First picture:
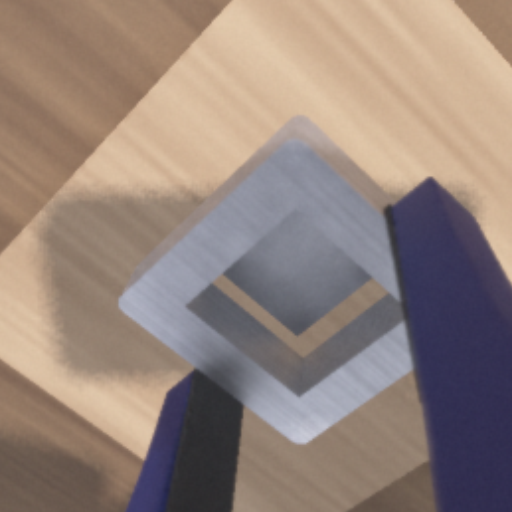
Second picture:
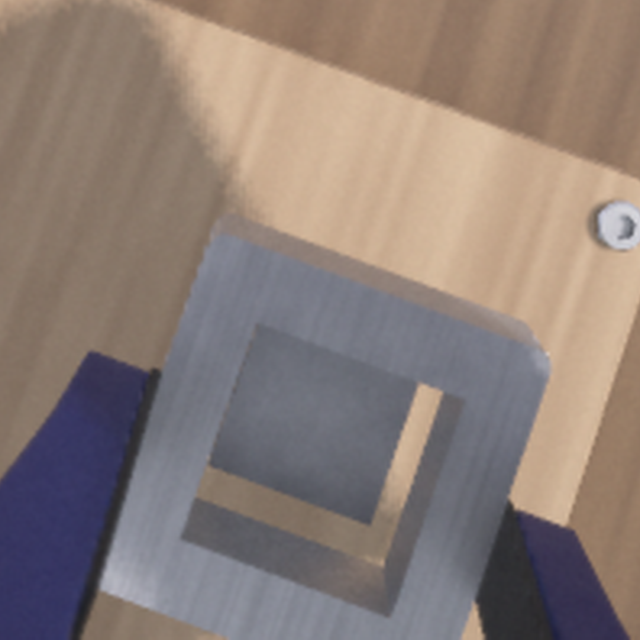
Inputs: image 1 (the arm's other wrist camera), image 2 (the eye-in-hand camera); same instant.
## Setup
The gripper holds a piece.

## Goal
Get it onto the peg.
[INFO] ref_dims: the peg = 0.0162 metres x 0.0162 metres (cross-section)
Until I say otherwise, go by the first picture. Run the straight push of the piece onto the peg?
Yes. It's lined up and straight, so guide it straight on.
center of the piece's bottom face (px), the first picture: [302, 274]
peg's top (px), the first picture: [296, 266]
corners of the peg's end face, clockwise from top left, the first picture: [209, 263], [294, 186], [384, 268], [297, 336]
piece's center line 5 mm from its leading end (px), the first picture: [299, 297]
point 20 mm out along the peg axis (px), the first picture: [280, 369]
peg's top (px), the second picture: [318, 411]
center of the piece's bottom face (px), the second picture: [320, 429]
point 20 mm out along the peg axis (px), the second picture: [328, 524]
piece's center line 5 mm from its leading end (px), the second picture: [322, 454]
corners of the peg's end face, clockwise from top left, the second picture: [267, 299], [427, 358], [370, 526], [208, 465]
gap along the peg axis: 2 mm
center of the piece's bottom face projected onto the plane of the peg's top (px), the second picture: [319, 422]
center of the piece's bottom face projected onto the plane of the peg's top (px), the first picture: [303, 268]
